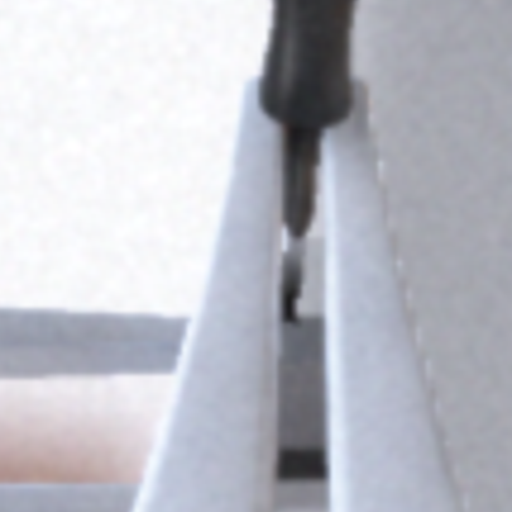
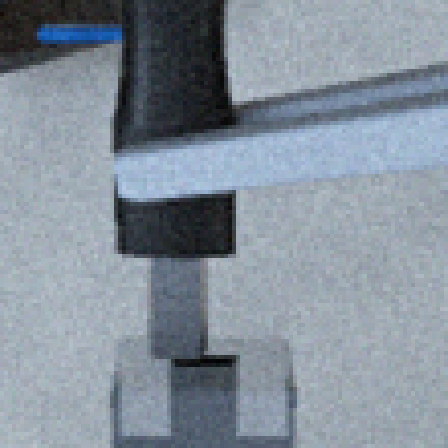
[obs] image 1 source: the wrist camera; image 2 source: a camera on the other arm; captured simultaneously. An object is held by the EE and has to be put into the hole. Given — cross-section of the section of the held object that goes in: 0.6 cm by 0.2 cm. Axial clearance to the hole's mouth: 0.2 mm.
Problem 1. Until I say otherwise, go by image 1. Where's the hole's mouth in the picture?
(281, 298)

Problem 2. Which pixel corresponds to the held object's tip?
(291, 277)

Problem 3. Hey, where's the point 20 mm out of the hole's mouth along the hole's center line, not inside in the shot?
(288, 142)

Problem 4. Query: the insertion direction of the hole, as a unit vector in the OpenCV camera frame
[-0.05, 0.80, 0.60]

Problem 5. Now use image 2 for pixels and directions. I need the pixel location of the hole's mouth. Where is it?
(203, 361)

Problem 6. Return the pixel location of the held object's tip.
(176, 356)

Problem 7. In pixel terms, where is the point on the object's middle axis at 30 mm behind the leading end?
(173, 50)

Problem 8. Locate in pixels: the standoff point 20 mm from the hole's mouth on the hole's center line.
(203, 165)

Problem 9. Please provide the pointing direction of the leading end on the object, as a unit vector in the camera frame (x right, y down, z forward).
[0.00, 0.89, 0.45]

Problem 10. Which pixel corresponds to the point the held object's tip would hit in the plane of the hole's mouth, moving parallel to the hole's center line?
(176, 357)

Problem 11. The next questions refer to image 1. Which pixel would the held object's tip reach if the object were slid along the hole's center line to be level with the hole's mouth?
(291, 278)

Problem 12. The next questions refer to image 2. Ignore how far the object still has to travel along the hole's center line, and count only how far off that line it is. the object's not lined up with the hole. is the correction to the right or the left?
to the right

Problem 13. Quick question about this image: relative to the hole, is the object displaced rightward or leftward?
It's displaced leftward.

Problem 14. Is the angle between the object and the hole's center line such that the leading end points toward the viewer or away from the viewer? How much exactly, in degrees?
Toward, 1°

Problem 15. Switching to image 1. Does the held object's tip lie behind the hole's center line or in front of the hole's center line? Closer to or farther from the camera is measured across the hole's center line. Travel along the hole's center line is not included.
Behind

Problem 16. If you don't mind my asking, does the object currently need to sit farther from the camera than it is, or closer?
closer
